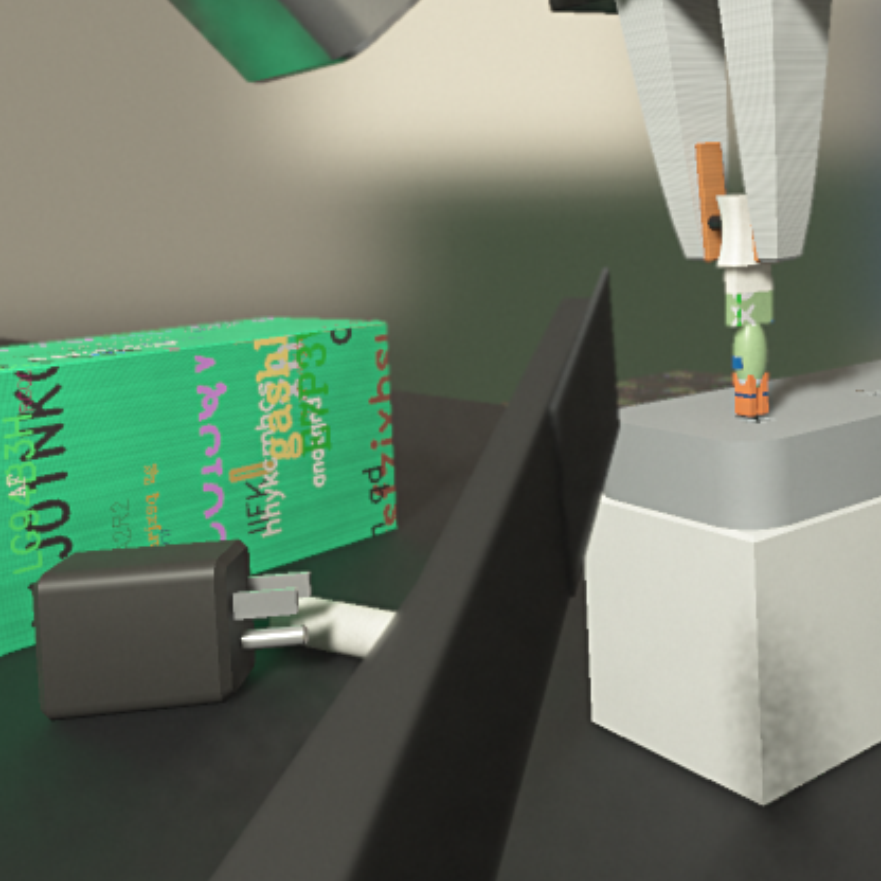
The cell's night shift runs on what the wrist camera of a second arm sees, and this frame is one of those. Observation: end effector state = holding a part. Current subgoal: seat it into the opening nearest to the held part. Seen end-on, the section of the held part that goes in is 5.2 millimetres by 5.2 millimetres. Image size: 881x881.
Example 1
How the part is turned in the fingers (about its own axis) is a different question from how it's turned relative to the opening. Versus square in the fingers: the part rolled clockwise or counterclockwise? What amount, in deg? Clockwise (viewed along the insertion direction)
Hard to tell from this view: somewhere between 18.0° clockwise and 24.0° counterclockwise. A closer look or another angle would help.
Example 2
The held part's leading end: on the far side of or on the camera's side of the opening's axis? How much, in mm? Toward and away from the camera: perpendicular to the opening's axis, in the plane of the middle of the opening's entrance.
Hard to tell from this view: somewhere between 1.0 mm to the far side and 11.0 mm to the far side. A closer look or another angle would help.
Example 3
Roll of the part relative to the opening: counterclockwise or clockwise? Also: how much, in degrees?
Can't tell exactly from this view: somewhere between 26.0° clockwise and 16.0° counterclockwise. I'd look again from closer, or from another side.
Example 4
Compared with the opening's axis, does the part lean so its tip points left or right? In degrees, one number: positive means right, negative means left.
-0.8
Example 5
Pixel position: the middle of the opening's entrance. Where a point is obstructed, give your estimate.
(758, 419)
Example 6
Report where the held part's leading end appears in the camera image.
(751, 413)
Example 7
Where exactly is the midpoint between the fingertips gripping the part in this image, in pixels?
(742, 260)
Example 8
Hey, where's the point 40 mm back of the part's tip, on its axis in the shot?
(747, 230)
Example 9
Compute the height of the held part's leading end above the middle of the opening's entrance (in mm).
0.9 mm
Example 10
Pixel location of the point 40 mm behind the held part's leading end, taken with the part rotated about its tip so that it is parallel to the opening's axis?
(745, 230)
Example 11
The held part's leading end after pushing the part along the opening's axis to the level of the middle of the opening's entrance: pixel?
(751, 417)
